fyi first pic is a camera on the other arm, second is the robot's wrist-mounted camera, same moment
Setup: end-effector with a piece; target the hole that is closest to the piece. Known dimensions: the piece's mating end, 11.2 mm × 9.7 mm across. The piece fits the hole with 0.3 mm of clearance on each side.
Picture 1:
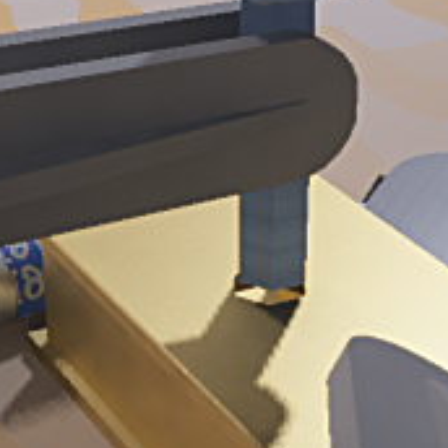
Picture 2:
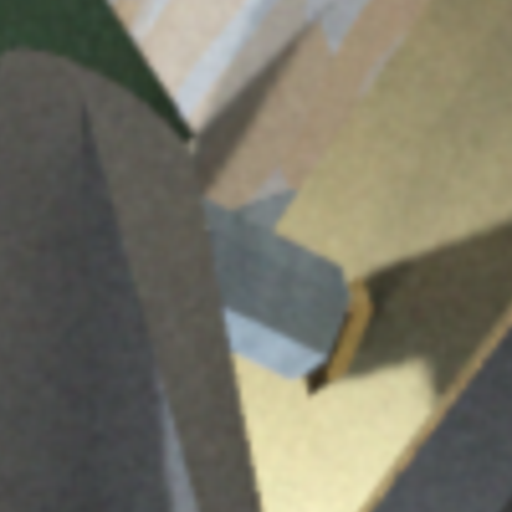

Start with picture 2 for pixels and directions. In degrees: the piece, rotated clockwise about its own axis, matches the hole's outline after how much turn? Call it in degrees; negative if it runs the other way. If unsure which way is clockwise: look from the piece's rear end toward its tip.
0
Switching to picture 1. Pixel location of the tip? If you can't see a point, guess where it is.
(271, 273)
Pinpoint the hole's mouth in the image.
(269, 285)
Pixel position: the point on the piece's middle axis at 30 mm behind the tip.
(276, 73)
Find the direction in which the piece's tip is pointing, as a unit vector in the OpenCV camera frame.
[-0.03, 0.85, 0.53]
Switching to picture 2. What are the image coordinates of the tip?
(317, 323)
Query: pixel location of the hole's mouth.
(334, 335)
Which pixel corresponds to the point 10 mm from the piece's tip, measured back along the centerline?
(222, 275)
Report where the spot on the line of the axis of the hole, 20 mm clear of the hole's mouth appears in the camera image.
(142, 239)
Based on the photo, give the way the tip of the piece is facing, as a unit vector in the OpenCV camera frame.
[0.87, 0.46, 0.16]
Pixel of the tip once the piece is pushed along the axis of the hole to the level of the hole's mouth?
(335, 332)
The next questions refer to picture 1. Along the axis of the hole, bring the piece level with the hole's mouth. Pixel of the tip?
(271, 285)
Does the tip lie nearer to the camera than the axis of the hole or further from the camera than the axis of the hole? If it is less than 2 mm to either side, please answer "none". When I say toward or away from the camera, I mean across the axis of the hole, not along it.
none
